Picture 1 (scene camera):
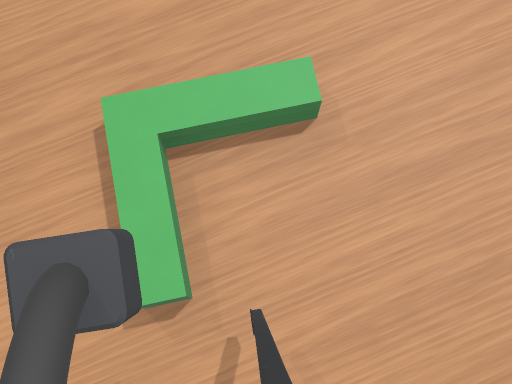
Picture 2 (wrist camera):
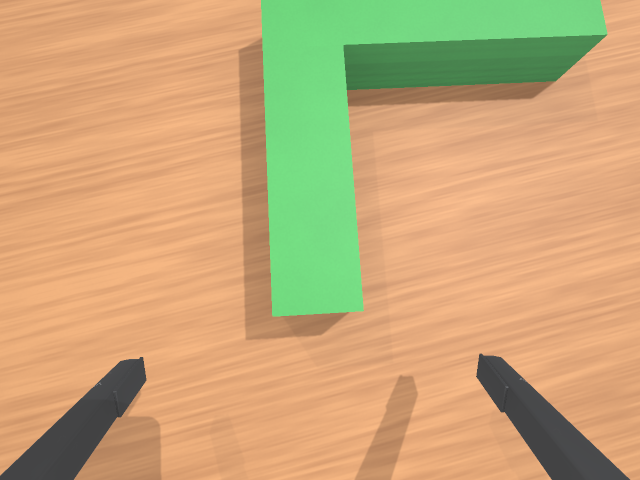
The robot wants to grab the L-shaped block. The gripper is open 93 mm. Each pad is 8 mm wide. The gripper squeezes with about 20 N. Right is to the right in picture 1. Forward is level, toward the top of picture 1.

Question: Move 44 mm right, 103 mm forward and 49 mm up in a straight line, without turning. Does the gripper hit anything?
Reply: No
